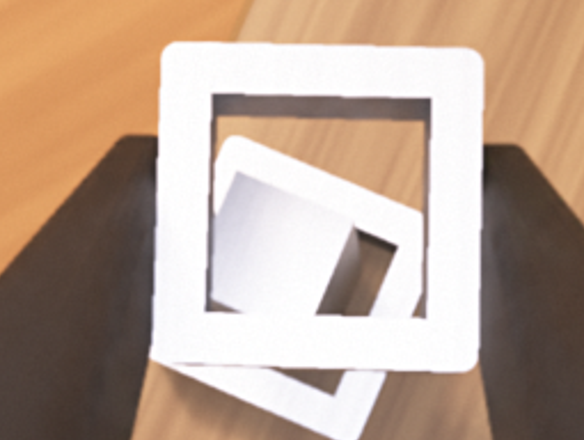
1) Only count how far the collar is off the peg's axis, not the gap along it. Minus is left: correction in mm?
-3.7 mm
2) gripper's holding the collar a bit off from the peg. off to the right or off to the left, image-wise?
to the right
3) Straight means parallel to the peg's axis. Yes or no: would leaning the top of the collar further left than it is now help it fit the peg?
yes
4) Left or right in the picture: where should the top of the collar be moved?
Left
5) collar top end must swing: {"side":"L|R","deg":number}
{"side":"L","deg":2}
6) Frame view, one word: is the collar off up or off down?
up
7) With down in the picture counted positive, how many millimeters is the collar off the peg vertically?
-2.0 mm
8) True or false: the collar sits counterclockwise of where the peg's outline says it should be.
True.
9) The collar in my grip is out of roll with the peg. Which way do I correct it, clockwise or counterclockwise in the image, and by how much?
Clockwise, by 22°.
